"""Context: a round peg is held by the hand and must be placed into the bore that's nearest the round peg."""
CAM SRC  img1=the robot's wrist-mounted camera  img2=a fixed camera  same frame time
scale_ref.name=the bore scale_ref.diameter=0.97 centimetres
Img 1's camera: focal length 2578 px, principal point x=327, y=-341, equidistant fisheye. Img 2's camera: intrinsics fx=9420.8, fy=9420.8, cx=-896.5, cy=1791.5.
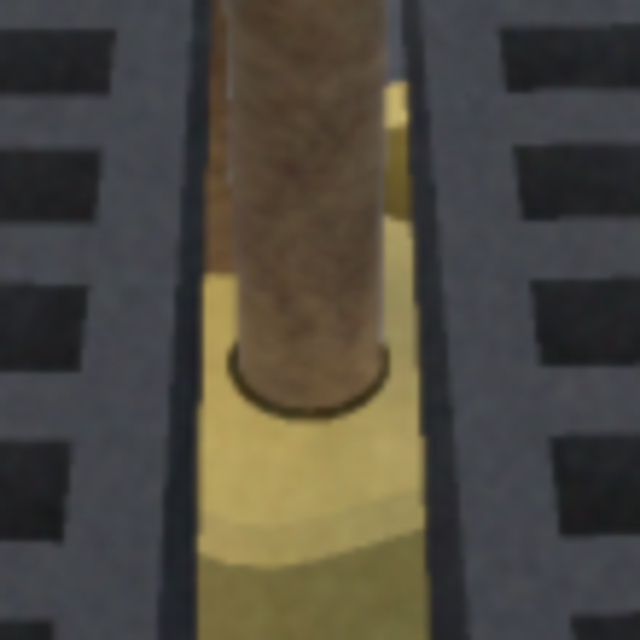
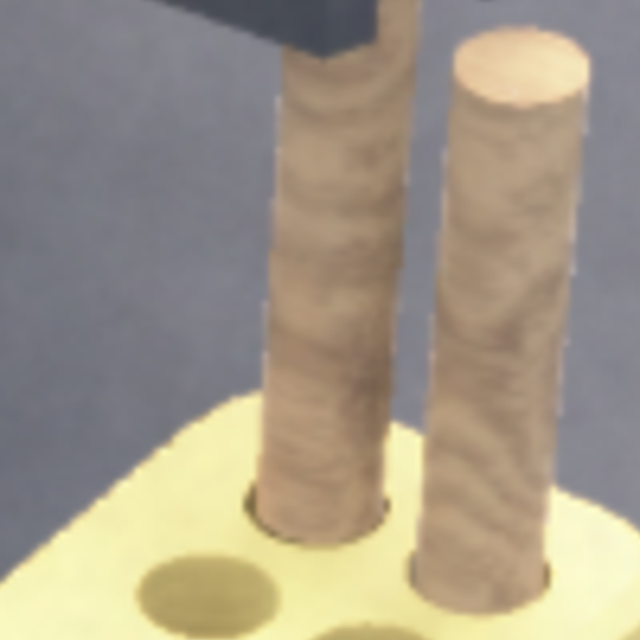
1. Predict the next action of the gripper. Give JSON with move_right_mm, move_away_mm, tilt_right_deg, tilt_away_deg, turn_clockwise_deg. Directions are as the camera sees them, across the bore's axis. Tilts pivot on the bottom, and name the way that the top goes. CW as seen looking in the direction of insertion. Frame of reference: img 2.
{"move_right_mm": -0.2, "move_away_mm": 0.3, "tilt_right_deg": 0, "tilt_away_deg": 0, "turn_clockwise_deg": 0}
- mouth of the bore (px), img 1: x=308, y=361
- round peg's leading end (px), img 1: x=310, y=355
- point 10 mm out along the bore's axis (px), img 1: x=307, y=242
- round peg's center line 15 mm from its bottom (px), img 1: x=308, y=172
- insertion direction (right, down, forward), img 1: [0.00, 0.85, 0.53]
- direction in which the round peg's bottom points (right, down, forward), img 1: [0.00, 0.85, 0.53]
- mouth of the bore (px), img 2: x=316, y=504
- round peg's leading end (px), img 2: x=319, y=505
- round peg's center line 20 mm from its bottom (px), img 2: x=336, y=255
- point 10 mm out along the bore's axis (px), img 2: x=325, y=380
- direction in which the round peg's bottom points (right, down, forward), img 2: [0.03, 0.72, 0.69]
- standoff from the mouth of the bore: 0.2 mm
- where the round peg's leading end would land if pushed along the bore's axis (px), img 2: x=318, y=507
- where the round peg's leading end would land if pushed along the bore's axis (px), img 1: x=310, y=357
